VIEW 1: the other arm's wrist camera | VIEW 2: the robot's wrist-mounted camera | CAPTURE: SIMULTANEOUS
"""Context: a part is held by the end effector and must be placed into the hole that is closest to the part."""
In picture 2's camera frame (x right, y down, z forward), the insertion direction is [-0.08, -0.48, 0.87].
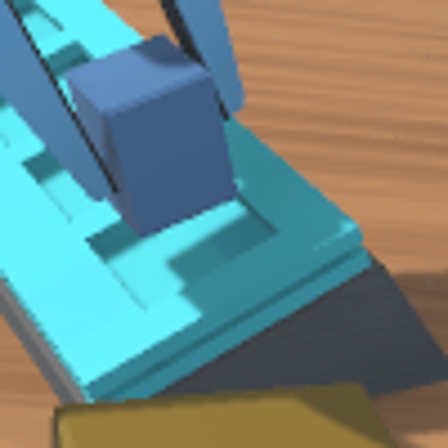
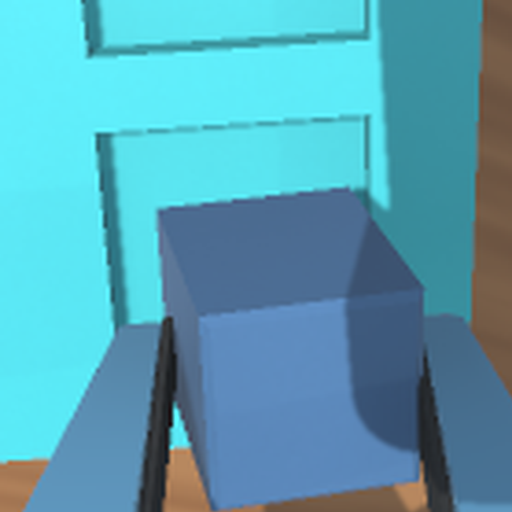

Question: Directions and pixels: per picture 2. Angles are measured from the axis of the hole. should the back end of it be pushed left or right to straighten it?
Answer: left
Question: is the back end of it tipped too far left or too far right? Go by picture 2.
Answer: right
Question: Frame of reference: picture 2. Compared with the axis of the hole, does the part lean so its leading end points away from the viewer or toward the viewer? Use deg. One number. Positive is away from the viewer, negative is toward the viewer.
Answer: -1
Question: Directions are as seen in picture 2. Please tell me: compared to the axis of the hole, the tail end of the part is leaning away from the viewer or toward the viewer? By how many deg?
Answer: away, 1°
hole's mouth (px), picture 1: (179, 236)
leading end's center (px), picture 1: (169, 197)
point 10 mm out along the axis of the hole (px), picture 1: (159, 187)
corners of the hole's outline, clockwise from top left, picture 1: (83, 239), (212, 168), (280, 232), (143, 311)
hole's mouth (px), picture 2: (239, 252)
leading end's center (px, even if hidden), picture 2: (255, 283)
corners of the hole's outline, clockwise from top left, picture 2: (94, 133), (370, 114), (371, 359), (118, 378)
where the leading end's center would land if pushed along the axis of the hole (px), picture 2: (248, 251)
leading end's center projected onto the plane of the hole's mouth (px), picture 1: (183, 233)
